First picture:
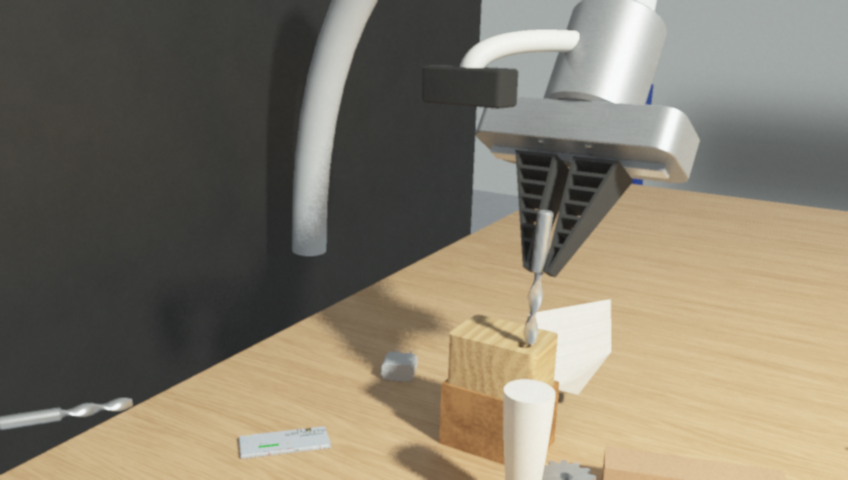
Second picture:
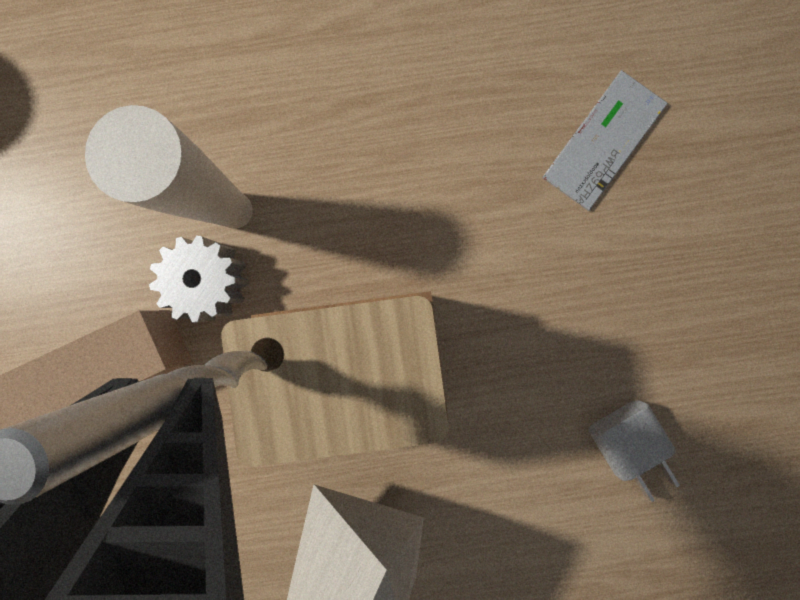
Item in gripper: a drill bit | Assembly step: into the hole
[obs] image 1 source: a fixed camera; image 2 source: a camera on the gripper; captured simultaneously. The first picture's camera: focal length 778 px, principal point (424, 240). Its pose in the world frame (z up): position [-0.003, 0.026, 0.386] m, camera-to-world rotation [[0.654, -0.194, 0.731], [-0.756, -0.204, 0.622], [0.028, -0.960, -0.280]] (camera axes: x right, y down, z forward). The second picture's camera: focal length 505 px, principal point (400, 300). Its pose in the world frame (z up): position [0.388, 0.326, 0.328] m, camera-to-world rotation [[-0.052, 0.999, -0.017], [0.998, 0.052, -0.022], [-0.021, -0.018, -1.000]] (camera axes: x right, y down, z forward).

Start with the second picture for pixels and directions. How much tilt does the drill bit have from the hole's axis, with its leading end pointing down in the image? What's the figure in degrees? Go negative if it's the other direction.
-2
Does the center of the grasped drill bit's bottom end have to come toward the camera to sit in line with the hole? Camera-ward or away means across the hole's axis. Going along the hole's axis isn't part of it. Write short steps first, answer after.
The second picture: leading end at (253, 360), hole at (267, 354)
The first picture: leading end at (529, 341), hole at (523, 345)
Let g be the gap along the axis, d the offset away from the second picture's camera, and s the offset downward in the second picture
s ≈ 0.3 mm
In the second picture it looks 4.3 mm out along the axis: 0.29 g + 0.96 d = 4.3
In the first picture it looks 2.5 mm out along the axis: 0.92 g - 0.08 d + 0.39 s = 2.5
Solving: g = 2.9 mm, d = 3.6 mm
So: yes
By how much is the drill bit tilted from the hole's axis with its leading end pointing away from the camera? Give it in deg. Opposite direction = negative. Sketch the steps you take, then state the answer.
If it were straight, the drill bit would be seen about 18° from end-on
It's seen about 21° from end-on
Its rear end leans 21 - 18 = 3° away from the camera, so its leading end points toward the camera
So: -3
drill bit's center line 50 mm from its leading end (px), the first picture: (538, 269)
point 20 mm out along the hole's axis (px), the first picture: (525, 317)
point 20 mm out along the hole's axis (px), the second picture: (245, 361)
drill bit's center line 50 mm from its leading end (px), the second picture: (167, 398)
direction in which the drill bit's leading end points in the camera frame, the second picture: [0.05, -0.03, 1.00]
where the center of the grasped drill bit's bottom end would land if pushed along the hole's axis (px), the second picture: (256, 359)
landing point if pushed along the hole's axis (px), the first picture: (529, 345)
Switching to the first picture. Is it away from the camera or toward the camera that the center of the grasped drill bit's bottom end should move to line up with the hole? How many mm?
away, 0.4 mm
